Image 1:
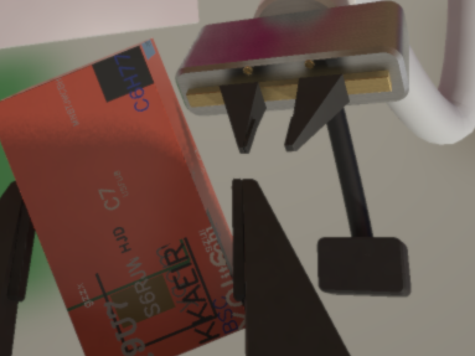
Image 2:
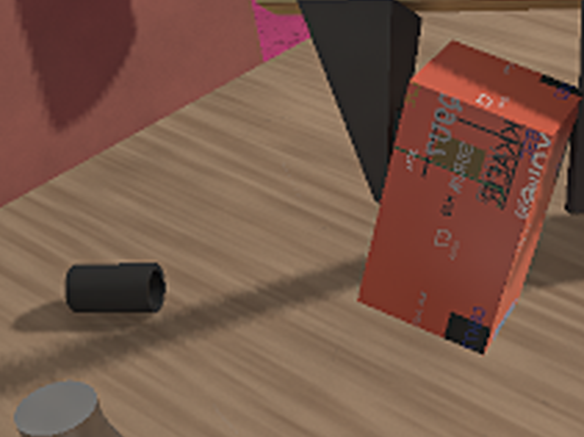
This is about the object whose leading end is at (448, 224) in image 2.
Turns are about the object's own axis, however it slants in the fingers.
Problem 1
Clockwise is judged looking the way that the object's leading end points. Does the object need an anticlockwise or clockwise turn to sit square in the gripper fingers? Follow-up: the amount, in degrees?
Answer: Clockwise, 22 degrees

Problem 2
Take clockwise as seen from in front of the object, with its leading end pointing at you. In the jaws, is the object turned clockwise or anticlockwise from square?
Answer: Clockwise

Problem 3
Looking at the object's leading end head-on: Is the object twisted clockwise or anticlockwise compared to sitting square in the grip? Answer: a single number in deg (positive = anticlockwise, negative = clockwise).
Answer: -22

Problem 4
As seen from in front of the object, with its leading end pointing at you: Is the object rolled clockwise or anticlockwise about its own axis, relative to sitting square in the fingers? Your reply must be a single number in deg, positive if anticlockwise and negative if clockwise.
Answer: -22

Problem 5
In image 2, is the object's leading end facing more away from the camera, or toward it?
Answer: Toward
